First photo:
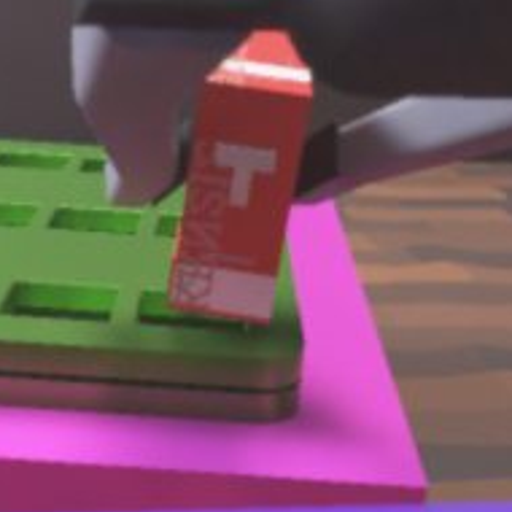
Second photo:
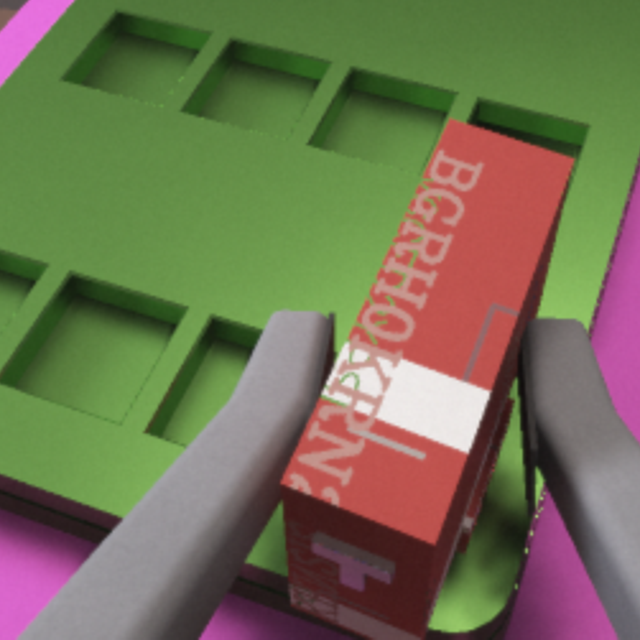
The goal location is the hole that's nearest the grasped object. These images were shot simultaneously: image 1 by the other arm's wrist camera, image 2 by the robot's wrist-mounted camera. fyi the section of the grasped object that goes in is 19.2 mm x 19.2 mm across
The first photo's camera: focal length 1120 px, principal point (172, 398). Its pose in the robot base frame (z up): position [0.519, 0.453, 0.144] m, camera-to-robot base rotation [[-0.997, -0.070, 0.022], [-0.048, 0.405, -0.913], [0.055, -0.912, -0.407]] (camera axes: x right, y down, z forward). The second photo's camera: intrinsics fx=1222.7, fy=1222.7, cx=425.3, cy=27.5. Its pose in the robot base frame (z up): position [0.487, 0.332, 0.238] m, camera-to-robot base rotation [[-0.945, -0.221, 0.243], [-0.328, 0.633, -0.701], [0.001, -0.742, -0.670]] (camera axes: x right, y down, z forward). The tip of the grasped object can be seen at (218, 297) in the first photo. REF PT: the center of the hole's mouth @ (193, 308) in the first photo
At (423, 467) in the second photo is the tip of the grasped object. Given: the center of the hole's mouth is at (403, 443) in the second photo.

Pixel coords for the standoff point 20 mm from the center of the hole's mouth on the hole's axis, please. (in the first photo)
(199, 209)
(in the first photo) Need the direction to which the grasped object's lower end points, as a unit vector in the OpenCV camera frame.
[-0.13, 0.87, 0.47]
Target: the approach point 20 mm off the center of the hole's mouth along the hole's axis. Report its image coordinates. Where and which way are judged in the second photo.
(402, 368)
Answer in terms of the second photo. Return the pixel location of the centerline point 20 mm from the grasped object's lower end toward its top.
(430, 404)
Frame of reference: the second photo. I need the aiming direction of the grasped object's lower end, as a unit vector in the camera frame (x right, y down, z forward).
[-0.05, 0.68, 0.73]
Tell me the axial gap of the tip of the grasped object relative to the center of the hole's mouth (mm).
4.3
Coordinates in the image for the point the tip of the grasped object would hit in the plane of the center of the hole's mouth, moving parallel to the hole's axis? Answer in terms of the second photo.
(423, 482)
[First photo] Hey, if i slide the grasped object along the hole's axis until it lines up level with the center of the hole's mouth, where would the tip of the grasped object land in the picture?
(216, 318)
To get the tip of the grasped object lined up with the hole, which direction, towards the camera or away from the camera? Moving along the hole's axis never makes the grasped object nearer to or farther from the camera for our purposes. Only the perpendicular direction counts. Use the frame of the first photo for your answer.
away
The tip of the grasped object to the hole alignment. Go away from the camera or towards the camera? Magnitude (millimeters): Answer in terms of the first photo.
4.8 mm away
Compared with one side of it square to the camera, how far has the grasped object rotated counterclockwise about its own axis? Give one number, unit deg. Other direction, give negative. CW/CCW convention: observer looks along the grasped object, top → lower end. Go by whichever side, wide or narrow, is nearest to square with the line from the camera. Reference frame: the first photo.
1
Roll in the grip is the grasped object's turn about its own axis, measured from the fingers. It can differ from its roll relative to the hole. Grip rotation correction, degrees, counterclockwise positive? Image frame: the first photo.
+19°
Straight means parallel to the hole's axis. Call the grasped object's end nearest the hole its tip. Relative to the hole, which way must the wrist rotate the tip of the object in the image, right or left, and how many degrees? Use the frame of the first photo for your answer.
Right, 5 degrees
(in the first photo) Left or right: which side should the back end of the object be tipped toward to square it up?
Left
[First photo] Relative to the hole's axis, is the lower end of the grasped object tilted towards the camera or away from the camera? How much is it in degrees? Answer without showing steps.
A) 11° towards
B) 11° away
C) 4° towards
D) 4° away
D
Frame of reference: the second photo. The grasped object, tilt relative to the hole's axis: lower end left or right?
left
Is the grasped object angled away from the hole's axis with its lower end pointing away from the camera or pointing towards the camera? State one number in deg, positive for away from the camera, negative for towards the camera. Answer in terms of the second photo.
5
